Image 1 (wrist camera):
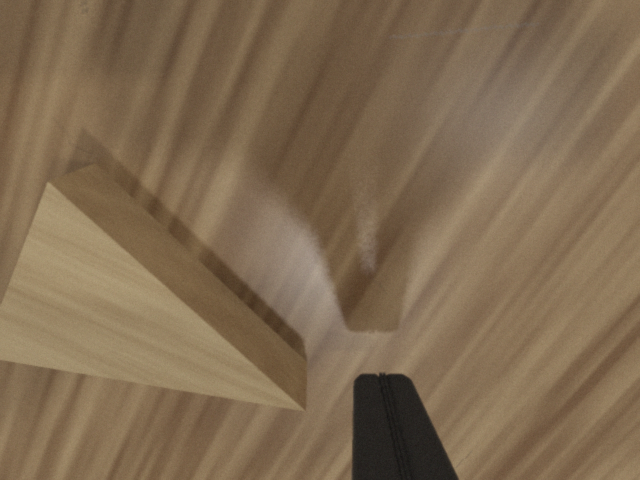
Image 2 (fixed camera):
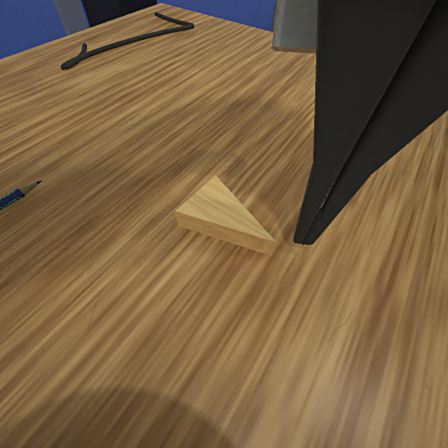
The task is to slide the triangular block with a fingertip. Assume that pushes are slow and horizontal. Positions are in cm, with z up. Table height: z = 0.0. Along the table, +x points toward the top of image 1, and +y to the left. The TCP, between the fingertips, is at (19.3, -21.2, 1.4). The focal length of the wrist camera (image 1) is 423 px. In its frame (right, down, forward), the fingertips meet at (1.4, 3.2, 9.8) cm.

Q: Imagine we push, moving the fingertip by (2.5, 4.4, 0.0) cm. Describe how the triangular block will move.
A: It slides along with almost no turn.

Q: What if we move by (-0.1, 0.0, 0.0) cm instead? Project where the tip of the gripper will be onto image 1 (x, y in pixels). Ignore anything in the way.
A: (381, 383)
